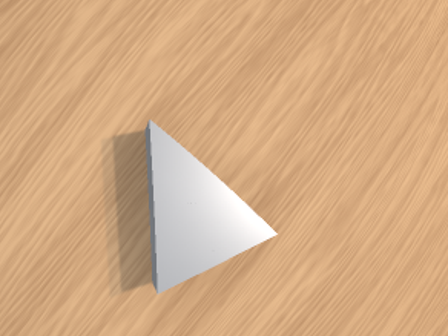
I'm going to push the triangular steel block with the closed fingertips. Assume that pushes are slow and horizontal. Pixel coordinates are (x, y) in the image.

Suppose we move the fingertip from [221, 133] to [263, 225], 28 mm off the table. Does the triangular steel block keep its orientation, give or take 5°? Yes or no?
No
